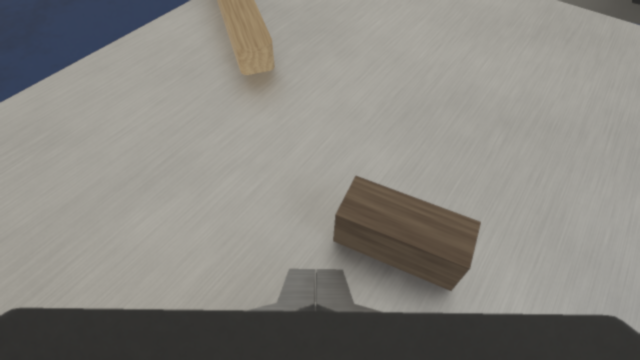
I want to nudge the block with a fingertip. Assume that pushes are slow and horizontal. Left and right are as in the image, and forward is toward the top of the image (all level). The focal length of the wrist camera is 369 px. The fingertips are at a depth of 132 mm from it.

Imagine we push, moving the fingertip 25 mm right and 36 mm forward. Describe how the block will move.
It slides, and turns clockwise by about 45° (seen from above).

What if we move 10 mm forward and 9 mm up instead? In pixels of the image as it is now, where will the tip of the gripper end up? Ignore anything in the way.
[316, 249]
